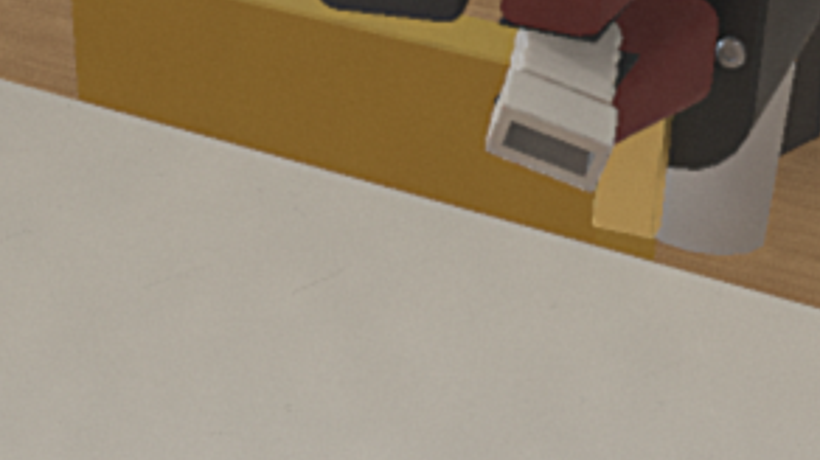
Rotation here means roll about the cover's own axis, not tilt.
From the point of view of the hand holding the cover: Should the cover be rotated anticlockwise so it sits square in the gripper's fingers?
no
